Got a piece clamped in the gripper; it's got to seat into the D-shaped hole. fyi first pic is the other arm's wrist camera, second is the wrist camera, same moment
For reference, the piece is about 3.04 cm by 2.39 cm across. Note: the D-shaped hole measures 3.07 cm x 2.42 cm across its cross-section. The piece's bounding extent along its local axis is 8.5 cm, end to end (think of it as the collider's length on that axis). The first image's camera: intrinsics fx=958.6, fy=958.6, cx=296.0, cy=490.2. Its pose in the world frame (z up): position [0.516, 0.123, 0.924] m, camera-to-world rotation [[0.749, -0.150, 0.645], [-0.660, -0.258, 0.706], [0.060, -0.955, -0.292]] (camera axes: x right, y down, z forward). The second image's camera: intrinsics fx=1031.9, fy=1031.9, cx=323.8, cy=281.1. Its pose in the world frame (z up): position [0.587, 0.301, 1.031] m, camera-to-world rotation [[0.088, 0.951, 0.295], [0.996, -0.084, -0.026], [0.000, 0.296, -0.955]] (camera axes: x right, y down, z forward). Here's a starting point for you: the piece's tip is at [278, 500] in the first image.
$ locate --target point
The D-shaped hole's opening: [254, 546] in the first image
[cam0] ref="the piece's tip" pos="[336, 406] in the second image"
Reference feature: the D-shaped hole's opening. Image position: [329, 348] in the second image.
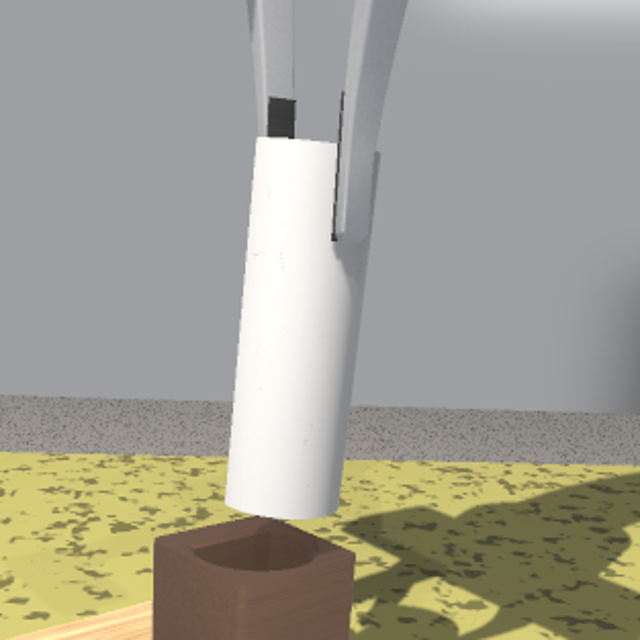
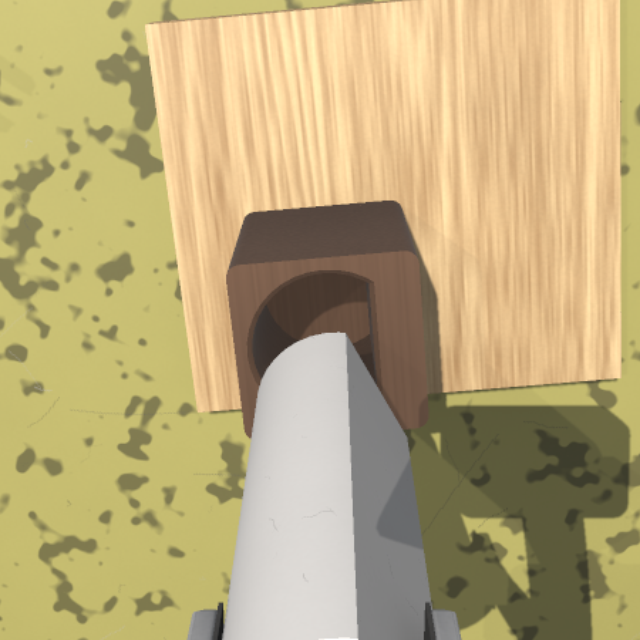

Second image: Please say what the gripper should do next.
Swing the piece's rear end 2.9° towards the camera, pivoting on its tip. Turn it 23.7° clockwise, as seen from its rear end. Shift the piece 1.2 mm left and 7.6 mm towards the camera. Then push it straight in.
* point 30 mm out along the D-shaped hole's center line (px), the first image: [260, 429]
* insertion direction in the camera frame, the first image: [-0.06, 0.95, 0.29]
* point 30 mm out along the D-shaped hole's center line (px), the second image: [330, 411]
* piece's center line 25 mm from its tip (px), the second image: [337, 474]
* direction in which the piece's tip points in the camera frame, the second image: [0.00, -0.34, 0.94]
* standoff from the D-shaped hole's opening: 10.6 mm
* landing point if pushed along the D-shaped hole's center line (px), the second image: [336, 384]
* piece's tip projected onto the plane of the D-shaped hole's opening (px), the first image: [276, 540]

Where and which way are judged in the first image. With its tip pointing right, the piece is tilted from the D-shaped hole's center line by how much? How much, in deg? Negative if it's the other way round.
-2.5

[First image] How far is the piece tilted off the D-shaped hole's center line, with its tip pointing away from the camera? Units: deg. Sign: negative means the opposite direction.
-1.5
